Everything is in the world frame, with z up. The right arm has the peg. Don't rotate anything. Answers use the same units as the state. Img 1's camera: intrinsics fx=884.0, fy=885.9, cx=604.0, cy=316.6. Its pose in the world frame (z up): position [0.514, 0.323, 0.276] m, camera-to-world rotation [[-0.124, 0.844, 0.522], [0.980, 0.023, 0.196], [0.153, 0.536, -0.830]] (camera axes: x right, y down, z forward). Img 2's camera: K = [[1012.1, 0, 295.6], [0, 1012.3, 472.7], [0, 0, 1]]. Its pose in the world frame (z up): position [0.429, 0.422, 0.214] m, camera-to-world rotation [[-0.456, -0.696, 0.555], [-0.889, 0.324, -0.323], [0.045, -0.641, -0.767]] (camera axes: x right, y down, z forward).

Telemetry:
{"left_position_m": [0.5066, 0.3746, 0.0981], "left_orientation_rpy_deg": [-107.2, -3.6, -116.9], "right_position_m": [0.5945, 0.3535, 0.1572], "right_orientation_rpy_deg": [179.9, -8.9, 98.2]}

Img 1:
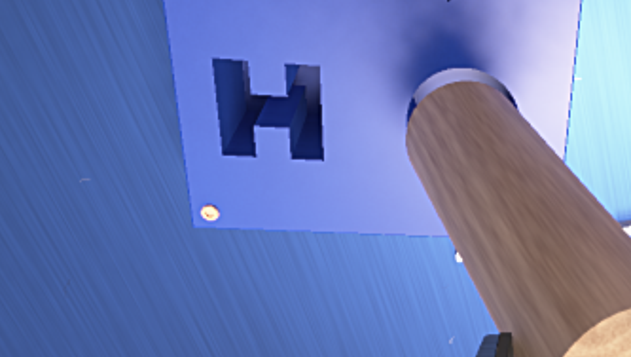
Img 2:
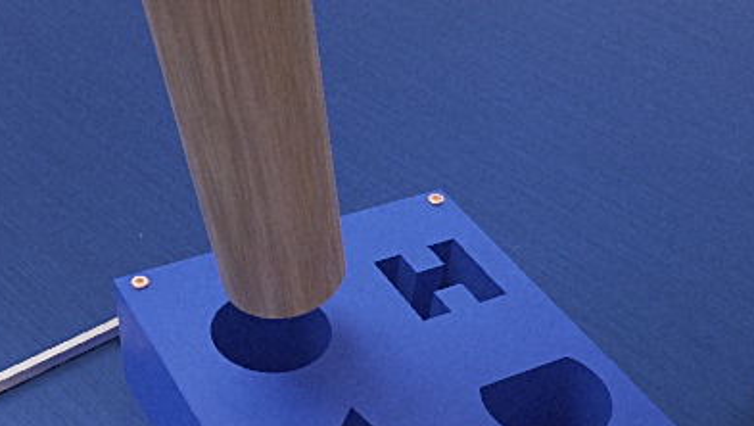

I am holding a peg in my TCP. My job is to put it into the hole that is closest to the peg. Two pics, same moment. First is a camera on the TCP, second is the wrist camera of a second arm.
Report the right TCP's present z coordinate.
0.1572
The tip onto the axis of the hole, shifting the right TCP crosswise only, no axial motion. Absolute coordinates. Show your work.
Now at [0.5945, 0.3535, 0.1572]
Move by [0.0042, 0.0005, 0.0000]
x: 0.5945 + 0.0042 = 0.5987
y: 0.3535 + 0.0005 = 0.3540
z: 0.1572 + 0.0000 = 0.1572
=> [0.5987, 0.3540, 0.1572]
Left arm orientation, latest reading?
[-107.2, -3.6, -116.9]
